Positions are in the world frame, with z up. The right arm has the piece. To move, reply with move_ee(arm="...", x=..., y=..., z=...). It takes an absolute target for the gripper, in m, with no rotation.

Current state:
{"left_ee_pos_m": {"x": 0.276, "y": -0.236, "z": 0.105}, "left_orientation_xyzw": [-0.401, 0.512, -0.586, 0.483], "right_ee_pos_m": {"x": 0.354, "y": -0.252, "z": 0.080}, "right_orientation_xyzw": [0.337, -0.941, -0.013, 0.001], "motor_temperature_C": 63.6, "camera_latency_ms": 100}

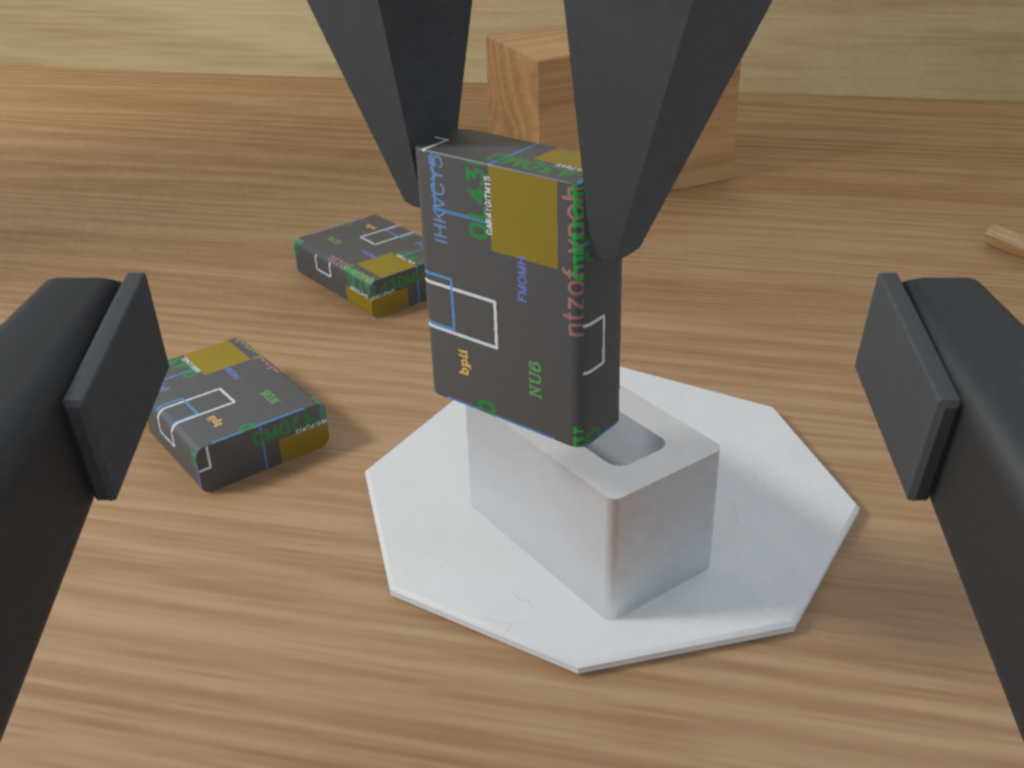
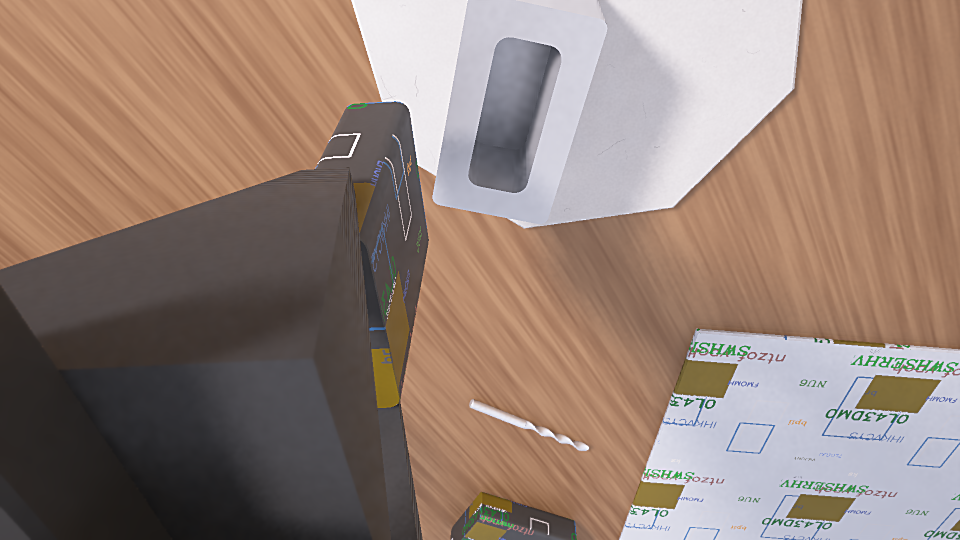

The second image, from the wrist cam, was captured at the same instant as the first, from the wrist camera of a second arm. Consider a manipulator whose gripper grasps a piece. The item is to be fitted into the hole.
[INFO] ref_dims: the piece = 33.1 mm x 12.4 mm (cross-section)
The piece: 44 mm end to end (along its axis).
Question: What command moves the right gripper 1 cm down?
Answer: move_ee(arm="right", x=0.354, y=-0.252, z=0.070)
